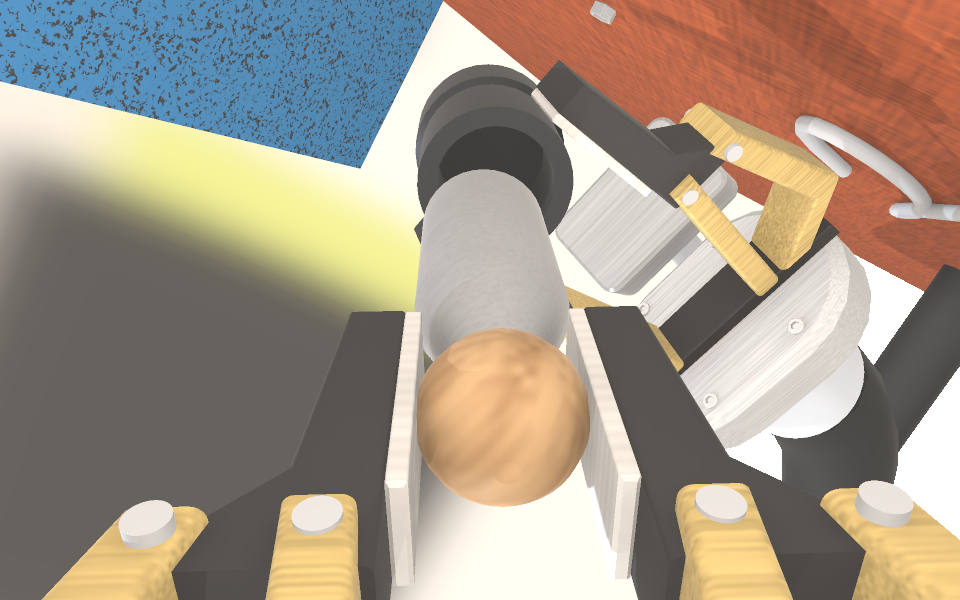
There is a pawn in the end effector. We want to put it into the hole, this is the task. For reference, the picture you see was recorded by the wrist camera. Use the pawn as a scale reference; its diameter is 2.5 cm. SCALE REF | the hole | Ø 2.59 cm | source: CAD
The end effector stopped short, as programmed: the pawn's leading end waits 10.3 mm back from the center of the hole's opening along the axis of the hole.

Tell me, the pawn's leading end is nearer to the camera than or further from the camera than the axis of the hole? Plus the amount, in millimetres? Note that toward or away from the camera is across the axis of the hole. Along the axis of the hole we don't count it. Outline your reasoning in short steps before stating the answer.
Leading end at (483, 226), hole at (495, 185)
Gap along the axis ≈ 10.3 mm
Pushed straight in, it lands at (481, 210)
Its miss has a component of 22.6 px further from the camera
Scale that way ≈ 4.34 px/mm
Offset = 22.6 / 4.34 = 5.2 mm
Final answer: 5.2 mm further
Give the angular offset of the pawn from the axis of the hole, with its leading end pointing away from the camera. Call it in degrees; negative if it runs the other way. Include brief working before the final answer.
If it were straight, the pawn would be seen about 21° from end-on
It's seen about 21° from end-on
Its rear end leans 21 - 21 = 0°
Final answer: 0
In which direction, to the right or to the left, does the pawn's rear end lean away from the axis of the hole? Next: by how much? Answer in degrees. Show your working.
Leading end at (483, 226)
50 mm back along its center line: (494, 345)
If it were straight, that would be at (495, 347)
The difference has a component of 0.0 px to the left
At about 6.69 px/mm, that's 0.0 / 6.69 = 0.0 mm
Its rear end leans asin(0.0 / 50) = 0° that way
Final answer: 0°
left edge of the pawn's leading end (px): (426, 234)
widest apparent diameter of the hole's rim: 119 px
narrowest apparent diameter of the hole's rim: 113 px
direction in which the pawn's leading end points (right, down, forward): [-0.03, -0.44, 0.90]
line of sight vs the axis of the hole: 18°
